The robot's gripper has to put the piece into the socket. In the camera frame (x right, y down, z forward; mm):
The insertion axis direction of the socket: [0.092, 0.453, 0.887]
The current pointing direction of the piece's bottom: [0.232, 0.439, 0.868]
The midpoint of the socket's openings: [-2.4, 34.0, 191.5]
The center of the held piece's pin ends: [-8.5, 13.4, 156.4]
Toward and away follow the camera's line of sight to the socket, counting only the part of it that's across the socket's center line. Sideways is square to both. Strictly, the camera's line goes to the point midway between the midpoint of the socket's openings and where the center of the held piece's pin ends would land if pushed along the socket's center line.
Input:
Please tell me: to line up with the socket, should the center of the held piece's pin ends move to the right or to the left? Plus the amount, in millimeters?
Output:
Right, 1 mm

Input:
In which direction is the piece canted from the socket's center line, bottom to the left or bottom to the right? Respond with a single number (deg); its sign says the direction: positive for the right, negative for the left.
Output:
7.8

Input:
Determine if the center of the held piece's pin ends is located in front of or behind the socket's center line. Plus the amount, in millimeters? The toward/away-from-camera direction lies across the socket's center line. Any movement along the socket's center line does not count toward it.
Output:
Behind, 3 mm
